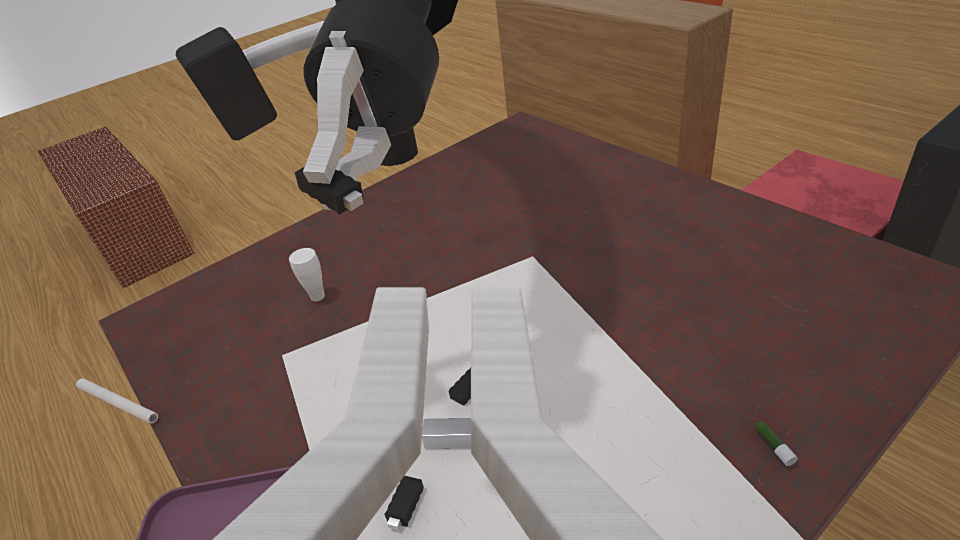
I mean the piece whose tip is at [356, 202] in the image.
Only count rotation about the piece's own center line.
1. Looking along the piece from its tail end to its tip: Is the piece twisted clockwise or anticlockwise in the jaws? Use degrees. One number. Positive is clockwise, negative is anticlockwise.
-15
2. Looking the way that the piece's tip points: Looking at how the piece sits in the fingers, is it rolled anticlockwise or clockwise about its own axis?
Anticlockwise
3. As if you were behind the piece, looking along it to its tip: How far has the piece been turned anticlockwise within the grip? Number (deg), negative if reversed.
15
